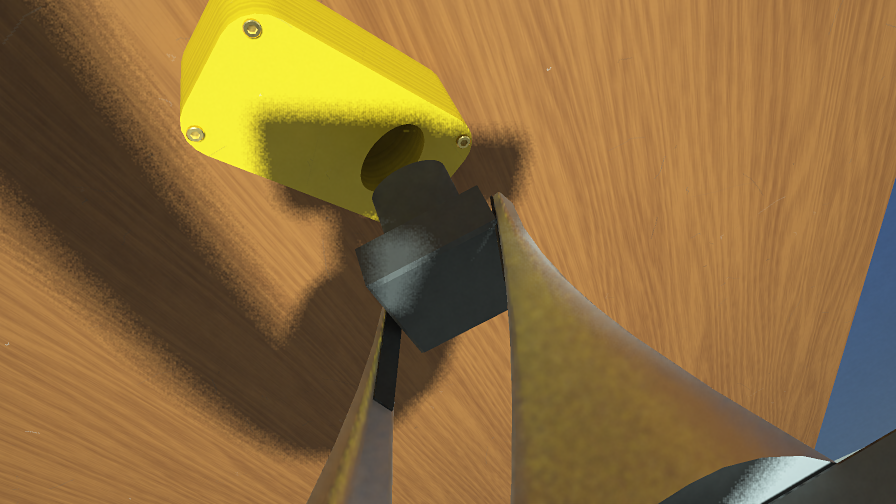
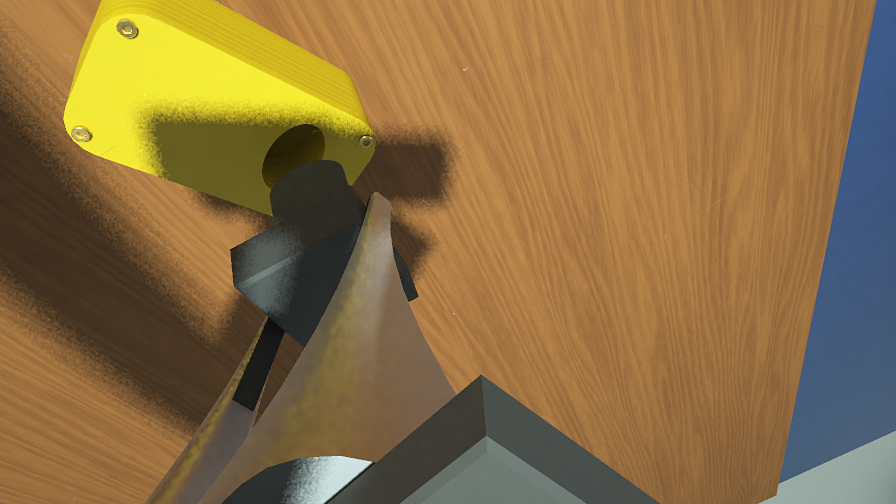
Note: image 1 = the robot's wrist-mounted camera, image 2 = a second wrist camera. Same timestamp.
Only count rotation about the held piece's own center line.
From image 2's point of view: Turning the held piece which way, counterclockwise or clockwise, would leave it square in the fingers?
counterclockwise
